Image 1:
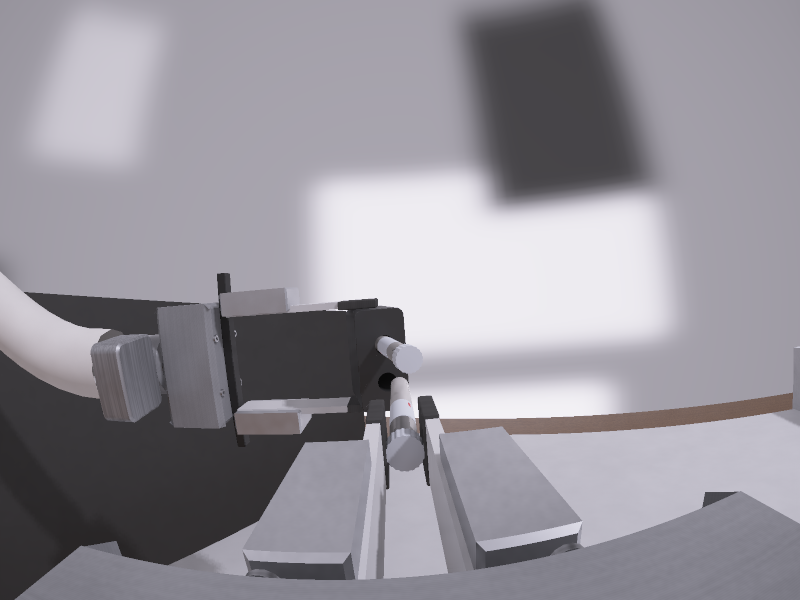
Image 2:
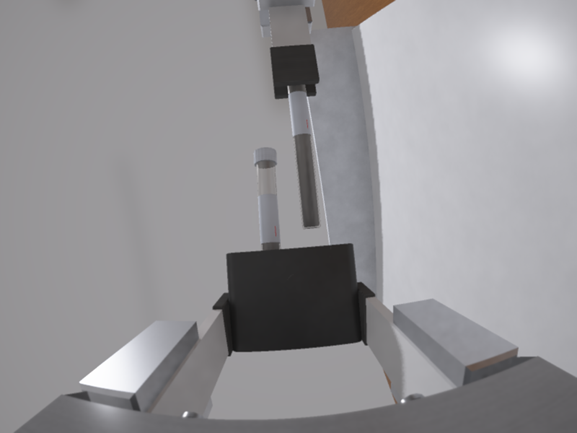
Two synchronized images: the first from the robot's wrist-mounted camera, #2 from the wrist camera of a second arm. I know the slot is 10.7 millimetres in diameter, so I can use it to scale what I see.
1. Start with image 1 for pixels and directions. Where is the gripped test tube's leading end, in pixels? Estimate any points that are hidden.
[399, 385]
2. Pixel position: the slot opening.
[387, 382]
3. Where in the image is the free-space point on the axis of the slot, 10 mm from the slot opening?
[391, 386]
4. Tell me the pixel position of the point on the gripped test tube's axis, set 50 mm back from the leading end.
[401, 412]
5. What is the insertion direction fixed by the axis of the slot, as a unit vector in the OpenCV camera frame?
[-0.23, -0.01, 0.97]
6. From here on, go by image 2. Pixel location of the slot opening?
[314, 249]
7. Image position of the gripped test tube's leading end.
[311, 228]
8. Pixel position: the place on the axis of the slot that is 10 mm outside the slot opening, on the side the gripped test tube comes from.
[312, 229]
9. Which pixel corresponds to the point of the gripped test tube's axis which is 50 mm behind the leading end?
[301, 130]
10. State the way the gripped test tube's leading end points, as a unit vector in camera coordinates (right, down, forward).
[0.10, 1.00, -0.01]
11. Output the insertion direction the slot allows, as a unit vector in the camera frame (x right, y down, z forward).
[0.08, 0.97, -0.22]
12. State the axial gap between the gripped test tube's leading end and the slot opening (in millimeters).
11.4 mm
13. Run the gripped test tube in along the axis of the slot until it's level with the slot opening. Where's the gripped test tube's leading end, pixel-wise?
[313, 250]
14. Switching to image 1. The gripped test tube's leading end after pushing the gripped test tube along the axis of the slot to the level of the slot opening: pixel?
[394, 381]
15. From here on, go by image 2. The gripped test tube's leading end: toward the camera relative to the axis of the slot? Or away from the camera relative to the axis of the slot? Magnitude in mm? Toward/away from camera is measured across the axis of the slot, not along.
away, 4.0 mm
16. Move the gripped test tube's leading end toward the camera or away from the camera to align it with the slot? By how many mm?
toward, 4.0 mm
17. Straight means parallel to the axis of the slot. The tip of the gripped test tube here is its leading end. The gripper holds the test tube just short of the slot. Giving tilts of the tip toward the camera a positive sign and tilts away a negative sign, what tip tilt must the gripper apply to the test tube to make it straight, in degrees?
+12°
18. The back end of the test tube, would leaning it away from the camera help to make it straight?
Yes
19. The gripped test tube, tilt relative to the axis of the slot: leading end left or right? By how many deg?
0°
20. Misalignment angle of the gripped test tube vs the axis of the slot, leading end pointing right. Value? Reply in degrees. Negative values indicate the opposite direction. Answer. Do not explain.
0
